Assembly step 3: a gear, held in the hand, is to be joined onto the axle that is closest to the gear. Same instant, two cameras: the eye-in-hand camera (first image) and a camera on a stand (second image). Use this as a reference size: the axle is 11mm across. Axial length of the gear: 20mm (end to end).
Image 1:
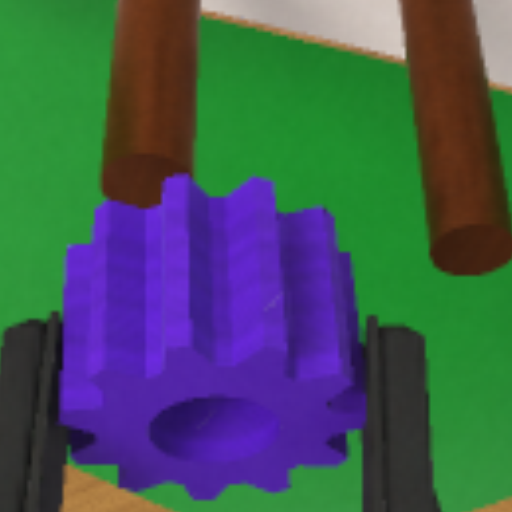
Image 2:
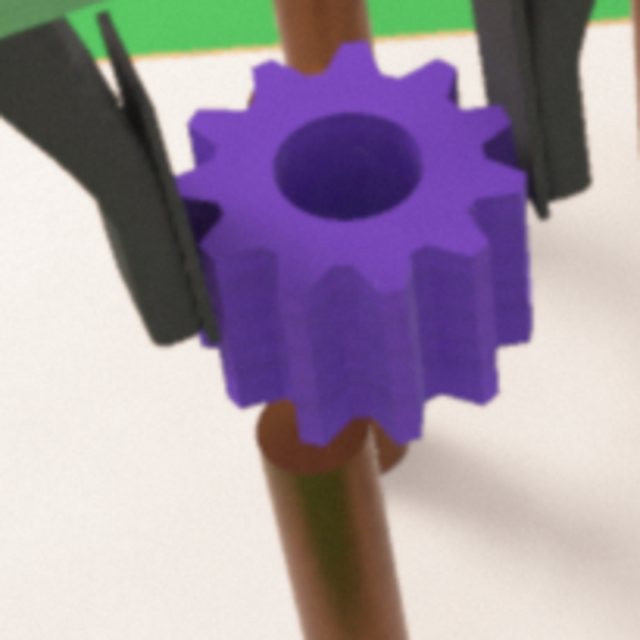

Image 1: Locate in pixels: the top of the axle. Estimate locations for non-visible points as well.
(147, 184)

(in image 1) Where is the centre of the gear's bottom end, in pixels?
(208, 268)

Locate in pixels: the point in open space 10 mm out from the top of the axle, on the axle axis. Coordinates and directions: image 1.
(142, 255)

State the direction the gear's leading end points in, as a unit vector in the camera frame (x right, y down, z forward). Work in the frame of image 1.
[-0.06, -0.80, 0.60]

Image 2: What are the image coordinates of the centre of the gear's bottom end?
(367, 319)

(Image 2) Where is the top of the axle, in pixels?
(312, 427)

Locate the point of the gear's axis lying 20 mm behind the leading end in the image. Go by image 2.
(349, 168)

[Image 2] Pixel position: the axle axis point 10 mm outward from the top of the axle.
(298, 363)

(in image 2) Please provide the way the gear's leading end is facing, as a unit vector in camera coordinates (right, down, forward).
[-0.06, 0.60, 0.80]

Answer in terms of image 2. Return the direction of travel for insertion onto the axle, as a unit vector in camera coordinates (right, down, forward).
[-0.03, 0.56, 0.83]

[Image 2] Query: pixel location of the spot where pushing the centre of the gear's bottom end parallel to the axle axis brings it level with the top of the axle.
(381, 398)

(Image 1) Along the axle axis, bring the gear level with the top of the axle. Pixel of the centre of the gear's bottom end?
(209, 181)

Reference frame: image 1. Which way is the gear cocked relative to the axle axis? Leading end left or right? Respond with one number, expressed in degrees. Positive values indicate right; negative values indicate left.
-2.3

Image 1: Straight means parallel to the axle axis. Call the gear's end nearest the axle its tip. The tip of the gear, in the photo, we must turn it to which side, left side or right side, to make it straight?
right

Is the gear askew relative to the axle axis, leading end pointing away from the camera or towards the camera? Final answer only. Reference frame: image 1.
away

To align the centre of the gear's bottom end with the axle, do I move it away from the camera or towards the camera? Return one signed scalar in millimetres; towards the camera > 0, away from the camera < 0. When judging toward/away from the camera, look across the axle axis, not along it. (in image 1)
-1.1

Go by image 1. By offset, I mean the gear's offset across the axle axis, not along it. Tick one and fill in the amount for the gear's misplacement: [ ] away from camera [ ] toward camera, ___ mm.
Toward camera, 1.1 mm

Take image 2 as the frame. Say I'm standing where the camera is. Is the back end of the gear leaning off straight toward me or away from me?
Away
